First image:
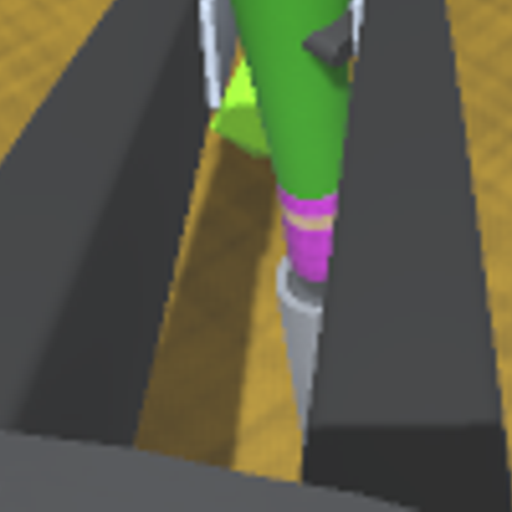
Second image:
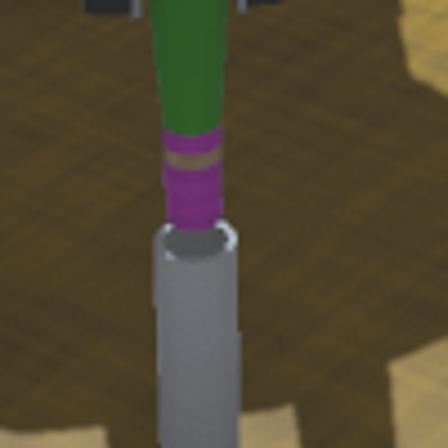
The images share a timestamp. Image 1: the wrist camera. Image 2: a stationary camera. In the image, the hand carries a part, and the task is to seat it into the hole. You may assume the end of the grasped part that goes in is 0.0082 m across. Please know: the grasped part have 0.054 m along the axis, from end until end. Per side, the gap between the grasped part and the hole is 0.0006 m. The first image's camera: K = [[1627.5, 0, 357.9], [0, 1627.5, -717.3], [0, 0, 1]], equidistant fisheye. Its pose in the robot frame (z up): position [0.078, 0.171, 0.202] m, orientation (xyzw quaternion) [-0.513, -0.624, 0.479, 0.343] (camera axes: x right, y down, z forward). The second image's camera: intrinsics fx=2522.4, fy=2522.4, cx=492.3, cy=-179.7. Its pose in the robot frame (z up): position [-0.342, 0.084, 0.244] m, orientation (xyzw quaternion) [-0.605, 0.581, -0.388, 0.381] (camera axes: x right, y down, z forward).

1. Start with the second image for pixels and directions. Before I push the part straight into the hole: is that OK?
Yes. It's lined up and straight, so push it straight in.
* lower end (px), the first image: (323, 256)
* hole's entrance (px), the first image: (325, 277)
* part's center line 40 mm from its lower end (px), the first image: (294, 21)
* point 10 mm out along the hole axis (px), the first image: (319, 227)
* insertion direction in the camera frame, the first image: [0.06, 0.95, 0.31]
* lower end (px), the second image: (194, 216)
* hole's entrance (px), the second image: (195, 239)
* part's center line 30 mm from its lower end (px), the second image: (189, 31)
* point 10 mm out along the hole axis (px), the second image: (193, 180)
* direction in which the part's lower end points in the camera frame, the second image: [-0.03, 0.91, 0.41]
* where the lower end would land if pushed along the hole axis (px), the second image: (195, 240)
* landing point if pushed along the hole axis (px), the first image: (326, 276)
